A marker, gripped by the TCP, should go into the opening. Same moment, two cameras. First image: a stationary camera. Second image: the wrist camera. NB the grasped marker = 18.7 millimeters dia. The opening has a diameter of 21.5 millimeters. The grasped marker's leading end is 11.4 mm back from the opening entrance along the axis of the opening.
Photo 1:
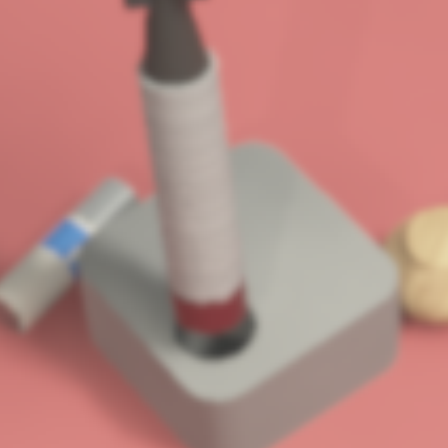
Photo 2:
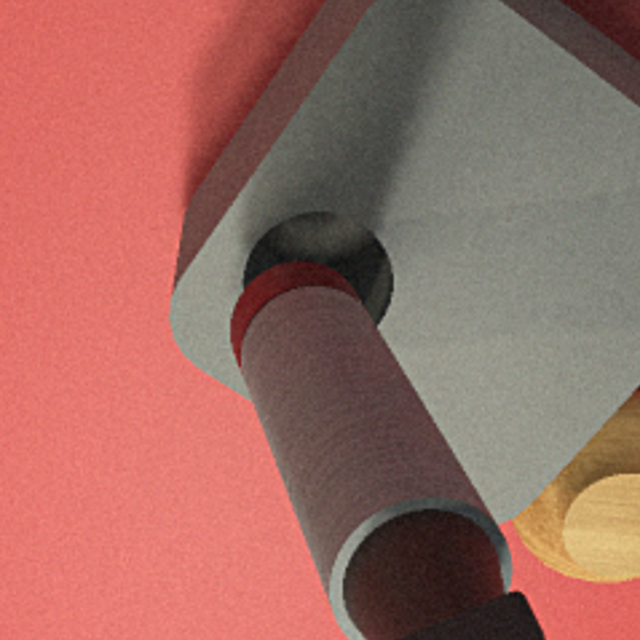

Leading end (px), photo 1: (211, 310)
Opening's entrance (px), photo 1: (214, 326)
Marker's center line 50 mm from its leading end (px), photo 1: (189, 155)
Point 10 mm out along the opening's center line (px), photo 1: (211, 303)
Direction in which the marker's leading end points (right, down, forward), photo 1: [0.13, 0.77, 0.62]
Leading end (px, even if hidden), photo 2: (295, 325)
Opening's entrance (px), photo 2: (318, 285)
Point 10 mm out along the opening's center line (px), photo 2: (318, 314)
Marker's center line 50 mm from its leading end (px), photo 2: (368, 473)
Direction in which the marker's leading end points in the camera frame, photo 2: [-0.13, -0.53, 0.84]
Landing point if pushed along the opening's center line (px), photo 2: (296, 291)
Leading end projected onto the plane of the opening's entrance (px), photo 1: (214, 337)

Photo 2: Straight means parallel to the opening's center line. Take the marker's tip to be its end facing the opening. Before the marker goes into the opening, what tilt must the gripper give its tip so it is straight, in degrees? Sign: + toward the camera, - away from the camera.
+5°

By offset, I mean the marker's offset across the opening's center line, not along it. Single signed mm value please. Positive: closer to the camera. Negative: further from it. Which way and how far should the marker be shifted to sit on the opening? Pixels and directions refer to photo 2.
1.0

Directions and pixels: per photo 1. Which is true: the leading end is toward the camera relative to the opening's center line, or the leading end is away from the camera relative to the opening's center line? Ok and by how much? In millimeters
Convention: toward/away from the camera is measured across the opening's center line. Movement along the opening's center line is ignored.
Toward, 3.2 mm

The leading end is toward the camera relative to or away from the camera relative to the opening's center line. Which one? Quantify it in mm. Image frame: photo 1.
Toward, 3.2 mm
